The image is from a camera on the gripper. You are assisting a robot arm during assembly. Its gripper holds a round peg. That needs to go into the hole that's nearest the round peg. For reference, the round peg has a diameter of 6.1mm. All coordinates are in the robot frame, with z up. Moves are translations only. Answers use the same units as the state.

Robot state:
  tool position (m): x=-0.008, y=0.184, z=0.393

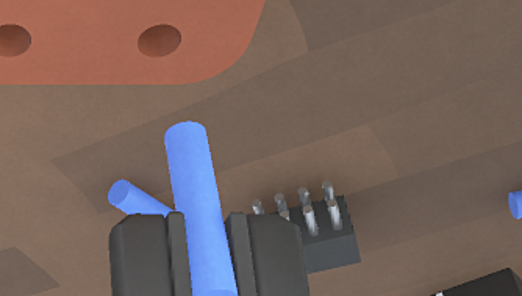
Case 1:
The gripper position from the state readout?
x=-0.008, y=0.184, z=0.393
